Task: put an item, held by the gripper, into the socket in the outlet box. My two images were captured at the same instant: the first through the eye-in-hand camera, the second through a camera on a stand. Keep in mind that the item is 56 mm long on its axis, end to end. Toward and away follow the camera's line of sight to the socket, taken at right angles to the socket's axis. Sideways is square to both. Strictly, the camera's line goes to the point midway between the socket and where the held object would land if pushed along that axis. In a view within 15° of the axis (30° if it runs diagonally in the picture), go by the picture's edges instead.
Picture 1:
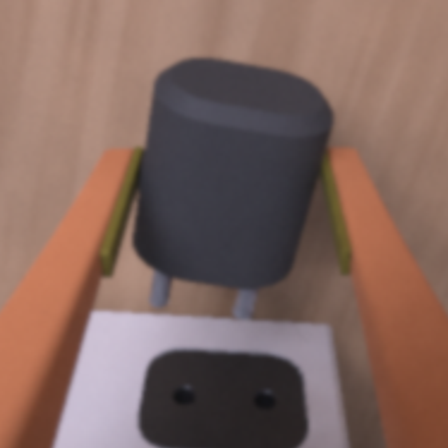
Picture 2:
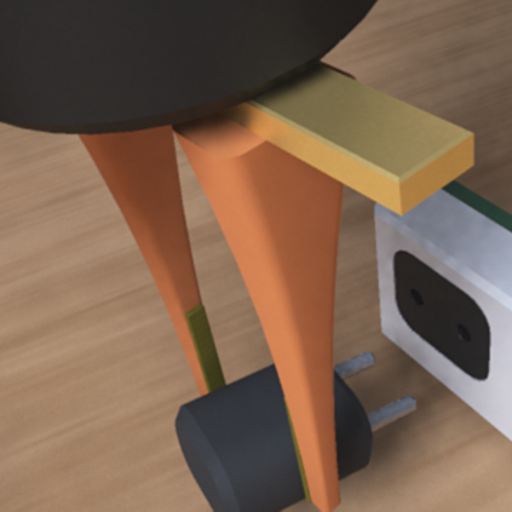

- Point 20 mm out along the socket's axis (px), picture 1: (231, 331)
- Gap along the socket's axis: 24 mm
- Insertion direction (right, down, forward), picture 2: [0.81, -0.43, 0.39]
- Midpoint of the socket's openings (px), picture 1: (224, 397)
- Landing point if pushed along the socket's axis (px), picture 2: (457, 336)

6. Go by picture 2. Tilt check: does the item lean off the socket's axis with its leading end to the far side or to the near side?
Near side
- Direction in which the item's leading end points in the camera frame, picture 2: [0.87, -0.34, 0.35]
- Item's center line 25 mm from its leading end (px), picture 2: (310, 418)
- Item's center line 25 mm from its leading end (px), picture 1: (219, 218)

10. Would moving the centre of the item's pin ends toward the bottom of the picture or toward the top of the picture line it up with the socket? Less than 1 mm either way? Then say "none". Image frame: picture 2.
Up

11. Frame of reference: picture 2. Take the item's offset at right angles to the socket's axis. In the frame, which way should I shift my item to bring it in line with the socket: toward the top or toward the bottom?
top
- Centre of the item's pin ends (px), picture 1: (200, 308)
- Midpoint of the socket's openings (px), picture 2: (439, 315)
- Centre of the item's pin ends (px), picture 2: (391, 379)

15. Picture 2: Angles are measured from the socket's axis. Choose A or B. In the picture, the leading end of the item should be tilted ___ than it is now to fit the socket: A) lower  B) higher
B

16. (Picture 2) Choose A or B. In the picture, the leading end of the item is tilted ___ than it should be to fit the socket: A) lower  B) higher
A

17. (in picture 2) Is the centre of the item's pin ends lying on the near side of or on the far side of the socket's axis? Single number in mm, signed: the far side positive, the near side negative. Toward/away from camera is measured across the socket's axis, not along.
-2
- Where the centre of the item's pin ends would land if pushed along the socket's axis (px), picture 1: (195, 386)
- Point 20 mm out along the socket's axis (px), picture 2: (384, 349)

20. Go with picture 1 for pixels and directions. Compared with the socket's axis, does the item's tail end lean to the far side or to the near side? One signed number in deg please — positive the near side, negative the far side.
+2

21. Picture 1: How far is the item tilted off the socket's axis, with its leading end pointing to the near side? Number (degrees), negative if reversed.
-2

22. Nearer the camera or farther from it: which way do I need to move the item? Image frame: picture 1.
Nearer the camera.

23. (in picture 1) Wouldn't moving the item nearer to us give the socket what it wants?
Yes
